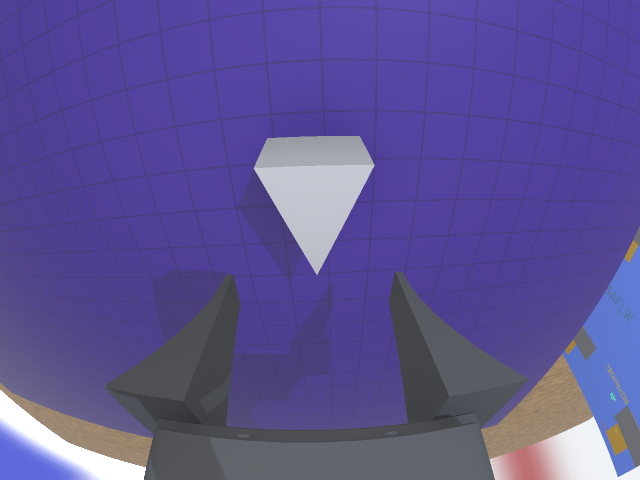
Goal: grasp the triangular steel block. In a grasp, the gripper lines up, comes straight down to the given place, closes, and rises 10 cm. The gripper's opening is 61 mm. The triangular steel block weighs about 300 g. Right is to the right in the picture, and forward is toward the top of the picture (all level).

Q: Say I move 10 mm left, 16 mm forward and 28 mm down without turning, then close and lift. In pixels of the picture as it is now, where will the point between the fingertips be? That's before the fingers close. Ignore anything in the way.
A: [290, 217]

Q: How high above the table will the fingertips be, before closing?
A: 23 mm

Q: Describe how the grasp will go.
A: It's held firmly, and lifts cleanly.

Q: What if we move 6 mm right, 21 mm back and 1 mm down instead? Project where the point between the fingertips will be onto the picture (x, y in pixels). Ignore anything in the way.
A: [328, 322]
